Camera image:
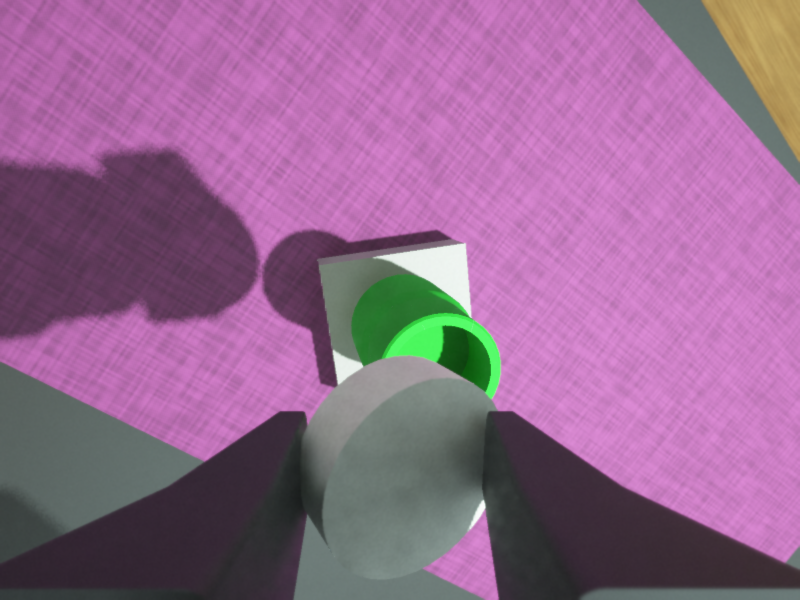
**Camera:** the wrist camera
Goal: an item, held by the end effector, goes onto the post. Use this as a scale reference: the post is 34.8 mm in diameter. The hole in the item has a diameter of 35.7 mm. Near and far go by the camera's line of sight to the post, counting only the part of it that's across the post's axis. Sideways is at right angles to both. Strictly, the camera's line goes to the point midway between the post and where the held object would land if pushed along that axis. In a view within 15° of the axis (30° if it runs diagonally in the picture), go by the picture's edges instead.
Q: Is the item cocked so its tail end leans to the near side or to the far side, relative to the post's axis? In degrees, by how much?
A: Far side, 11°

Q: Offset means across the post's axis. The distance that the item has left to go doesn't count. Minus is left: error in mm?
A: -18.5 mm

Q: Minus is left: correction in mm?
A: 18.5 mm

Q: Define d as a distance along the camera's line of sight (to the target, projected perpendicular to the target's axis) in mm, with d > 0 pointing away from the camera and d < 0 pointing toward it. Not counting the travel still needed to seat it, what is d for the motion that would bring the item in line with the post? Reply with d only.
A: 10.1

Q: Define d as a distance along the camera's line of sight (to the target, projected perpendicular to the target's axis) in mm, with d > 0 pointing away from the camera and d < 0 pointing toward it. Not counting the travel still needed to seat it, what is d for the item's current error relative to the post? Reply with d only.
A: -10.1

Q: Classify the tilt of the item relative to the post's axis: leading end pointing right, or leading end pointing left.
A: Left

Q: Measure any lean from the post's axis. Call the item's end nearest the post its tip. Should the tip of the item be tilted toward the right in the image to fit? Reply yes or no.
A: yes
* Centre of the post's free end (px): [441, 375]
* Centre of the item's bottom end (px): [388, 447]
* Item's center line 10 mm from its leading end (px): [416, 473]
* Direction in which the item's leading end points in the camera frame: [-0.52, -0.23, 0.82]
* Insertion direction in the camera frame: [-0.21, -0.23, 0.95]
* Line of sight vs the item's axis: 43°

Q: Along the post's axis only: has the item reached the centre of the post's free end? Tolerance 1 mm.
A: No
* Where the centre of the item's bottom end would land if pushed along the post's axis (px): [364, 380]
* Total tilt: 20°
